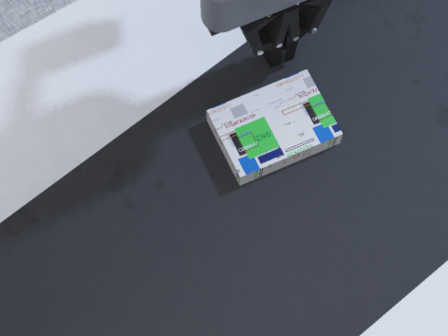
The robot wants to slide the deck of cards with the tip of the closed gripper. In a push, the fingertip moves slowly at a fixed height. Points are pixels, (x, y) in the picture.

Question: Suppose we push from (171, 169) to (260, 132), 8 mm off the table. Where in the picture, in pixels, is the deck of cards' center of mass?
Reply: (273, 126)

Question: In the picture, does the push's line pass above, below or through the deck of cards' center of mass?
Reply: Through it

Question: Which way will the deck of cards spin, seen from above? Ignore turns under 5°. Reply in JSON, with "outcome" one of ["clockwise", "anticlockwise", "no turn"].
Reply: {"outcome": "no turn"}
